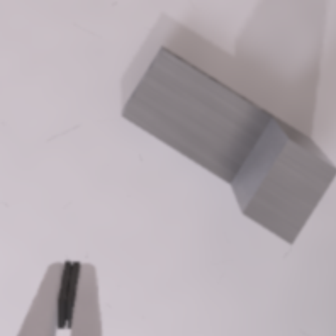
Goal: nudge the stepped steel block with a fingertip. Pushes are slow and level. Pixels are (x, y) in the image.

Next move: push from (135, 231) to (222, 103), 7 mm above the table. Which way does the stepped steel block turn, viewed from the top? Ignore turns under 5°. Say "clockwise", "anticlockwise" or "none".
clockwise
